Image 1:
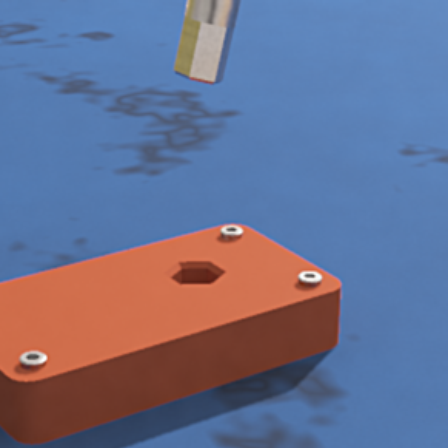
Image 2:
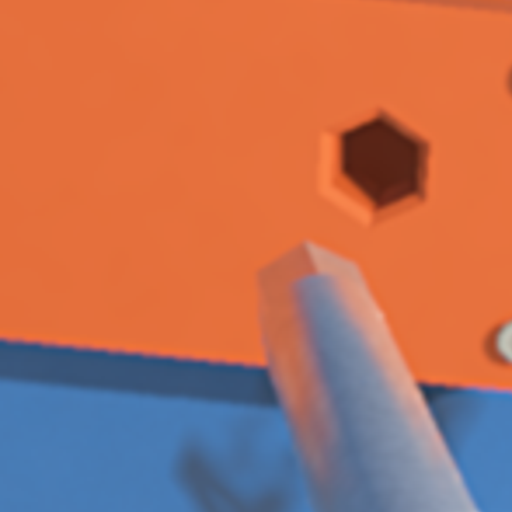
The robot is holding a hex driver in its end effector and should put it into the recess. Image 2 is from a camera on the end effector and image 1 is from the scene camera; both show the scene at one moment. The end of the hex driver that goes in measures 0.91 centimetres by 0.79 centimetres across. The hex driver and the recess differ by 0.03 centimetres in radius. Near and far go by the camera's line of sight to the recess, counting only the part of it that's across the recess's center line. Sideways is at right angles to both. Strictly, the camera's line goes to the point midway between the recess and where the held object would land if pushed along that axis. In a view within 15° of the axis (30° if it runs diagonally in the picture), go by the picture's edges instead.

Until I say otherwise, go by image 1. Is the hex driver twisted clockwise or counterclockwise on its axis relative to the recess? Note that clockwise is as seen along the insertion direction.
counterclockwise
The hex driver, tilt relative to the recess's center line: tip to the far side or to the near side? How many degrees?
near side, 9 degrees
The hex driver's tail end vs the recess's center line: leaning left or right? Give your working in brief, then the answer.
Tip at (197, 78)
10 mm back along its center line: (209, 21)
If it were straight, that would be at (196, 21)
The difference has a component of 13.2 px right
At about 5.72 px/mm, that's 13.2 / 5.72 = 2.3 mm
Its tail end leans asin(2.3 / 10) = 13° that way, so its tip points left
So: right
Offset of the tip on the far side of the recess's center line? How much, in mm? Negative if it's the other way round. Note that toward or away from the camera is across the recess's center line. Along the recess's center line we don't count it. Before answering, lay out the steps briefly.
Image 1: tip at (197, 78), recess at (195, 272)
Image 2: tip at (306, 293), recess at (373, 167)
Let g be the gap along the axis, d the offset away from image 1's camera, and s the offset to the right in image 1
s ≈ 1.0 mm
In image 1 it looks 34.2 mm out along the axis: 0.91 g + 0.42 d = 34.2
In image 2 it looks 11.4 mm out along the axis: 0.26 g - 0.96 d + 0.1 s = 11.4
Solving: g = 38.2 mm, d = -1.4 mm
So: -1.4
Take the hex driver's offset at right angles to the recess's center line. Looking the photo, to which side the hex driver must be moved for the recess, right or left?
Left
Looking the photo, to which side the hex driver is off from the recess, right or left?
Right
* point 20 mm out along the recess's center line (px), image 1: (193, 173)
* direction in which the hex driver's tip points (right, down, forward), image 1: [-0.24, 0.90, 0.37]
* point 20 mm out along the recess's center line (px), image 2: (342, 216)
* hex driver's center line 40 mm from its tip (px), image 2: (379, 479)
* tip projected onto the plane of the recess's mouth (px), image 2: (372, 184)
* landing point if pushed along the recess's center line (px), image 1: (200, 275)
